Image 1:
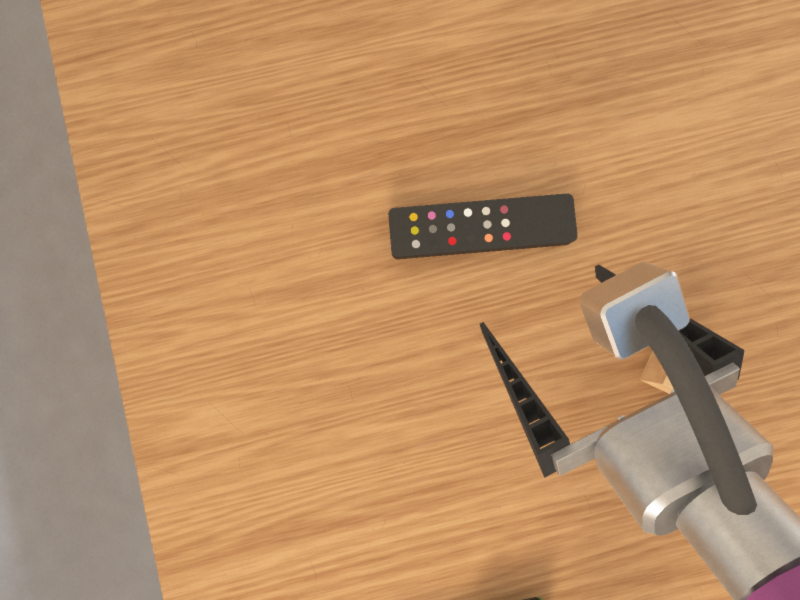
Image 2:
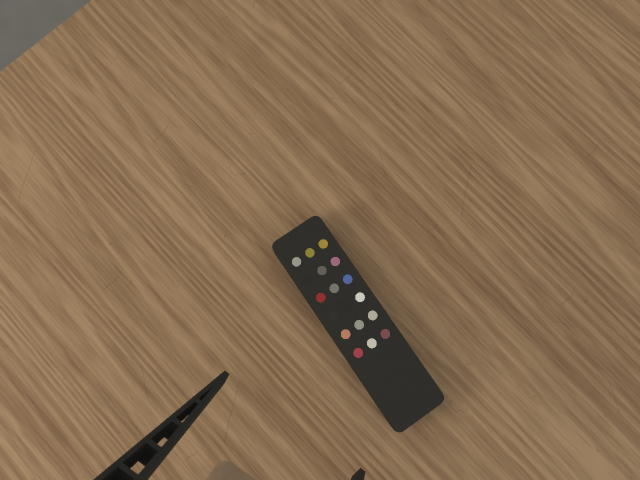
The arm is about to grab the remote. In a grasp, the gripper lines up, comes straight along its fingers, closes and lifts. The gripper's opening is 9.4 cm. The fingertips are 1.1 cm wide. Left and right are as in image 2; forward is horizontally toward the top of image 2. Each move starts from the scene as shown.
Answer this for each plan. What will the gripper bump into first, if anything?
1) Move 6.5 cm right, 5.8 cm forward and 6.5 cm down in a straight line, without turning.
The remote
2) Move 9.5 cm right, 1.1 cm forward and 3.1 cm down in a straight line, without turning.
Nothing
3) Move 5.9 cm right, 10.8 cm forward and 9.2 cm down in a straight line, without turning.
The remote
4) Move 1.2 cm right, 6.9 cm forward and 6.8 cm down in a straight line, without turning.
The remote
